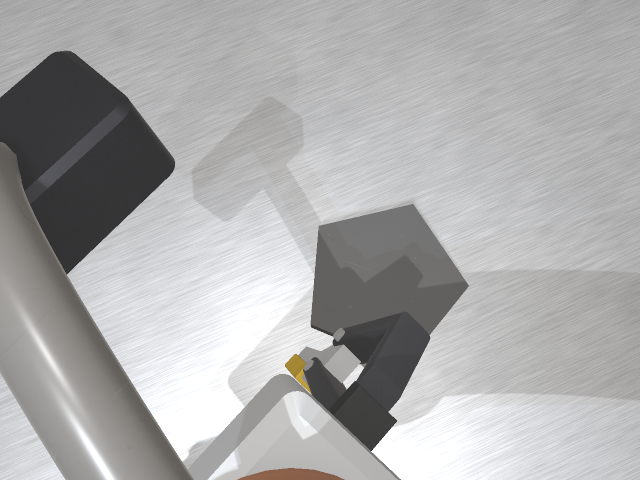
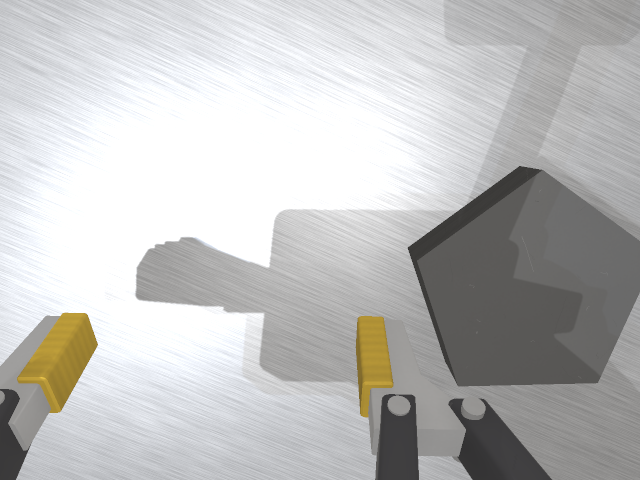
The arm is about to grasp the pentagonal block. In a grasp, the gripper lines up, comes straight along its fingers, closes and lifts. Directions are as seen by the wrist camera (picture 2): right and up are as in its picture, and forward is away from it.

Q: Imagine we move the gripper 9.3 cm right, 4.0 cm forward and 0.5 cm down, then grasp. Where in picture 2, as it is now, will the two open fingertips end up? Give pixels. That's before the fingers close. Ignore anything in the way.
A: (417, 323) and (617, 325)

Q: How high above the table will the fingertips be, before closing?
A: 0.8 cm

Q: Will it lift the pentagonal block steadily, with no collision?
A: Yes

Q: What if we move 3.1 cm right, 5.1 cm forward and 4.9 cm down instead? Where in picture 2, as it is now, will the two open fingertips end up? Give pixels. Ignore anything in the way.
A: (243, 435) and (429, 438)

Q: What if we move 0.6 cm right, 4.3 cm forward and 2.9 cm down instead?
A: (167, 387) and (362, 389)

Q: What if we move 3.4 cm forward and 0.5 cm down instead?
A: (141, 324) and (348, 327)

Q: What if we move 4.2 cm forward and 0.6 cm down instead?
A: (150, 323) and (347, 326)
